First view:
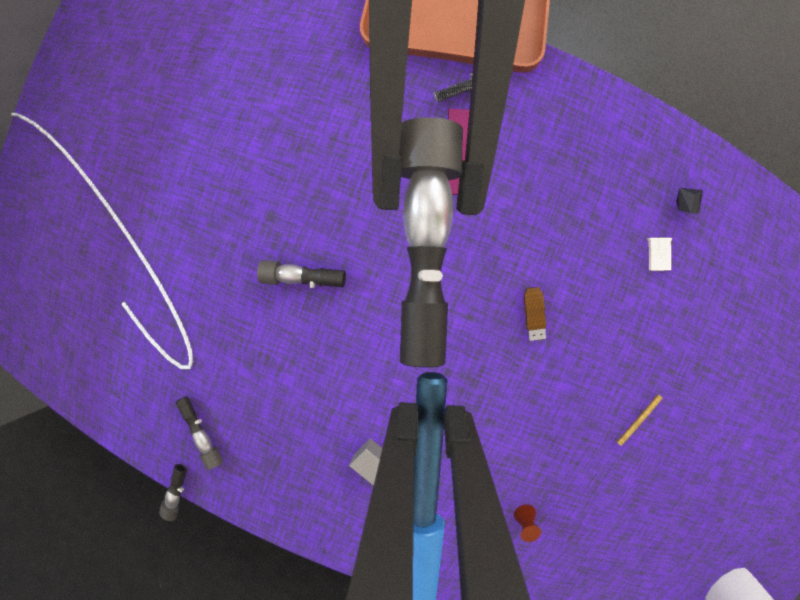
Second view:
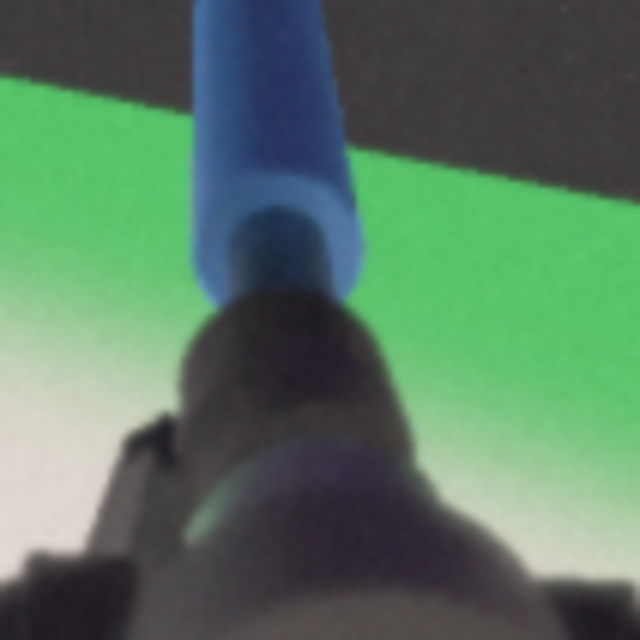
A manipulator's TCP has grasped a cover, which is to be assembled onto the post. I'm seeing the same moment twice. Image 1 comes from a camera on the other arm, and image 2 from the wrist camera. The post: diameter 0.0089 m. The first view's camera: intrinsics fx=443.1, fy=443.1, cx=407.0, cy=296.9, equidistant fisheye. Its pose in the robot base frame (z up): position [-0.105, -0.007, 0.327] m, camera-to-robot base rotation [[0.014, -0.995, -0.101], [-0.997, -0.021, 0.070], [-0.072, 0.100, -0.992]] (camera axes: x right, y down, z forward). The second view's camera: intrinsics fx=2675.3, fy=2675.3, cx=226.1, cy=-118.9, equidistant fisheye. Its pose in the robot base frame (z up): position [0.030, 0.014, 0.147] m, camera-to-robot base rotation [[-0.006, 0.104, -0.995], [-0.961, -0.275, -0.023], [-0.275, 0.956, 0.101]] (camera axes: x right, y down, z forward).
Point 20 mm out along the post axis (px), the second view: (309, 623)
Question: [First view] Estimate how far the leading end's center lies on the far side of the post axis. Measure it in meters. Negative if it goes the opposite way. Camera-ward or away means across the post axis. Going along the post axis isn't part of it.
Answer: 0.0076
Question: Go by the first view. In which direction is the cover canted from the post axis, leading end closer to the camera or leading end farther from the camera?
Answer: Closer
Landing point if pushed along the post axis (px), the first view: (422, 366)
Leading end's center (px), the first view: (422, 363)
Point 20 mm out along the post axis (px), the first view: (436, 308)
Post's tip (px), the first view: (432, 375)
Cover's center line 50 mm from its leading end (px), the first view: (428, 199)
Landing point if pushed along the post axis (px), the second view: (282, 381)
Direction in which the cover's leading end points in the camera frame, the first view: [-0.03, 1.00, 0.05]
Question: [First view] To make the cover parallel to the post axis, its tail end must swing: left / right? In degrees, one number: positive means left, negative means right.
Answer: -1
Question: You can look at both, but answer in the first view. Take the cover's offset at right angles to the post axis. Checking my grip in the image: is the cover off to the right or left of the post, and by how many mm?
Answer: Left, 3.2 mm
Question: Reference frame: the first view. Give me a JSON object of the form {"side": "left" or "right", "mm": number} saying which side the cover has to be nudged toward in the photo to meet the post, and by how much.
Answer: {"side": "right", "mm": 3.2}
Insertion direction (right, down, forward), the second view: [-0.01, -0.17, 0.98]
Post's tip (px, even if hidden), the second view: (298, 494)
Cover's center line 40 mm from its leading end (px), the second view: (320, 576)
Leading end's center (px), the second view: (283, 388)
